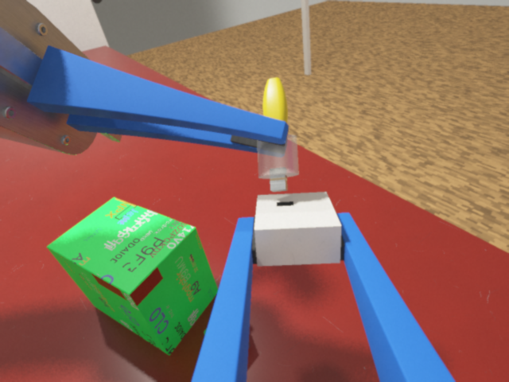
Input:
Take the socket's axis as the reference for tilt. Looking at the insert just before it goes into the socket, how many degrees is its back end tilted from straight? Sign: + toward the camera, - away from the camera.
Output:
-31.1°
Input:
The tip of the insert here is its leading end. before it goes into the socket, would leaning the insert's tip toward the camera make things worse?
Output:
yes
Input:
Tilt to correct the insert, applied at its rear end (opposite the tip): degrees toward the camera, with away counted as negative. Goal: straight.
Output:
31.1°
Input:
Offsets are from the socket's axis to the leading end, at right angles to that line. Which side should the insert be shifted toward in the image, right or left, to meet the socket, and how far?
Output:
Right, 2 mm
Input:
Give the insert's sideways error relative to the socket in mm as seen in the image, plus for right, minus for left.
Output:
-2 mm
